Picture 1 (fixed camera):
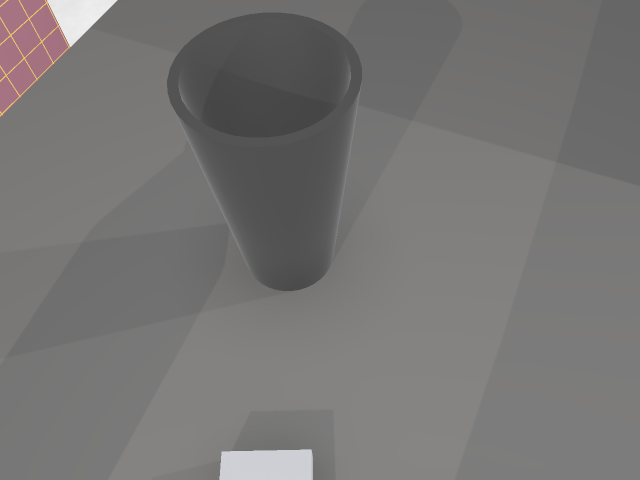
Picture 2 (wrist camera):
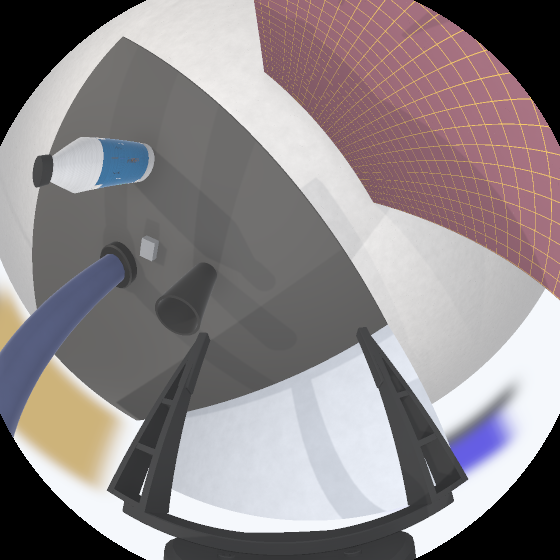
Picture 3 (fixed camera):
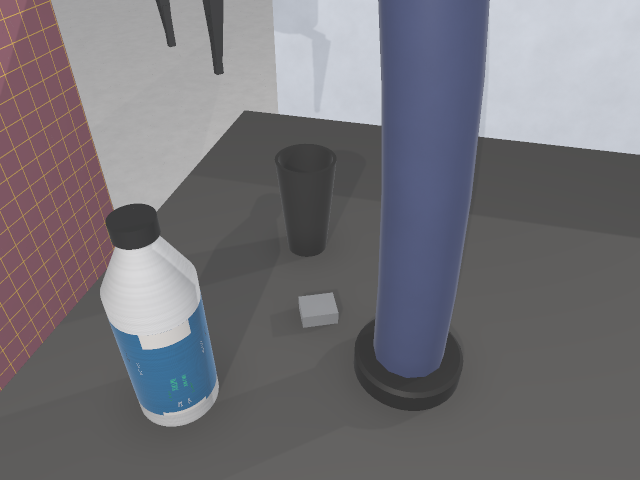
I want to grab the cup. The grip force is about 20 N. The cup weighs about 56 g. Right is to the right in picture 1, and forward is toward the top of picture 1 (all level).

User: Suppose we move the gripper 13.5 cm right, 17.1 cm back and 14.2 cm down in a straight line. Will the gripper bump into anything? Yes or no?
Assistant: Yes
